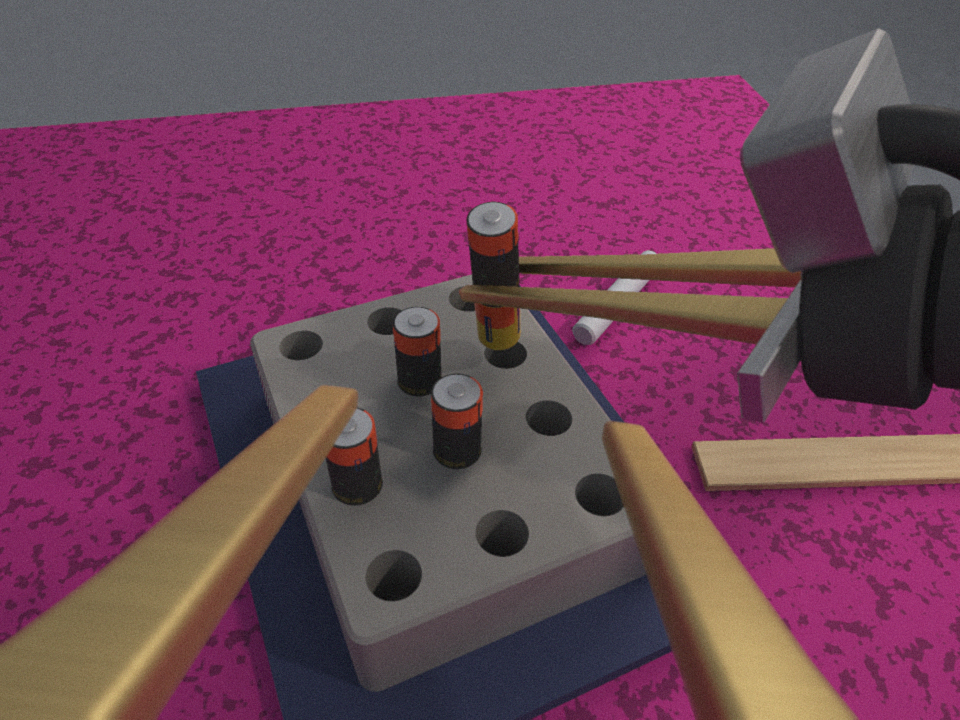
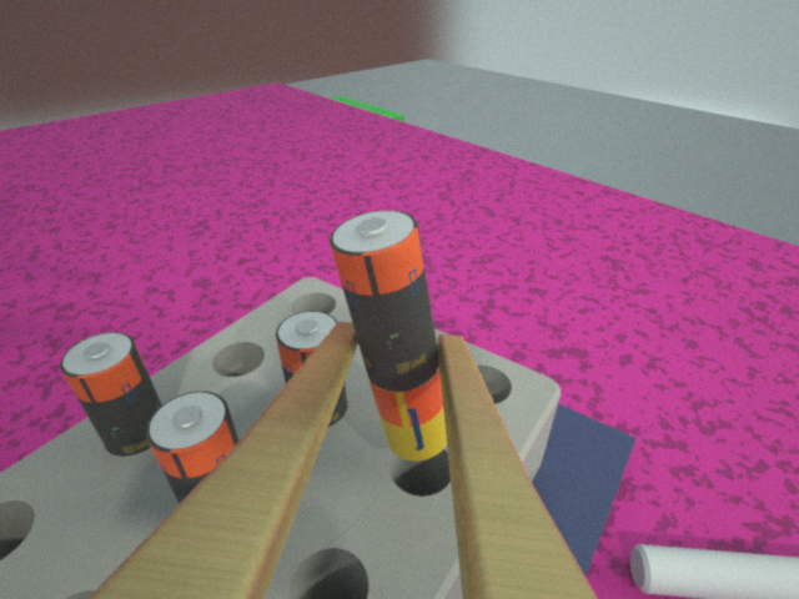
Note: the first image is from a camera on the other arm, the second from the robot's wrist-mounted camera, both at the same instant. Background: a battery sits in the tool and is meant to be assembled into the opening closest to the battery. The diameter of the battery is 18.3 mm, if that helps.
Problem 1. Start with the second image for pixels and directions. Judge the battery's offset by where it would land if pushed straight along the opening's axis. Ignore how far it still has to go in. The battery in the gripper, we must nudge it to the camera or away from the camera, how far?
To the camera, 3.0 mm.

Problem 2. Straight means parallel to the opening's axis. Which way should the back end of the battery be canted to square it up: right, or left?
It should be canted right.

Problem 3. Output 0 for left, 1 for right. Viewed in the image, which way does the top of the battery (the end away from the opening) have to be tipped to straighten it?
1

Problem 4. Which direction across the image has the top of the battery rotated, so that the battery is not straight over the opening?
Left

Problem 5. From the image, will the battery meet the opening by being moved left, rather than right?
No

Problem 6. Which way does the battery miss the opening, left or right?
left

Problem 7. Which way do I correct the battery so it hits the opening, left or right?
right
